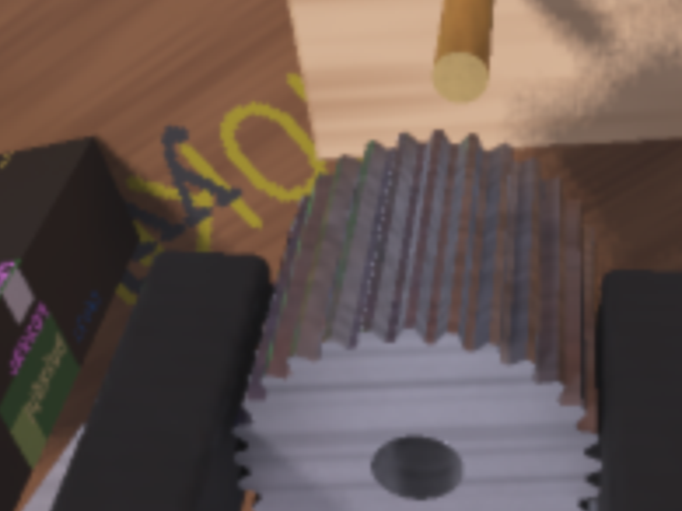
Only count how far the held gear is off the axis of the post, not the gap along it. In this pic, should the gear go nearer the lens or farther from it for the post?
Nearer

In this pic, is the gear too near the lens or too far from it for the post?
Too far

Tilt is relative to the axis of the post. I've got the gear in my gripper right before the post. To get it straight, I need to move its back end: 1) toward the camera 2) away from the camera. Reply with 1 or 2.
1
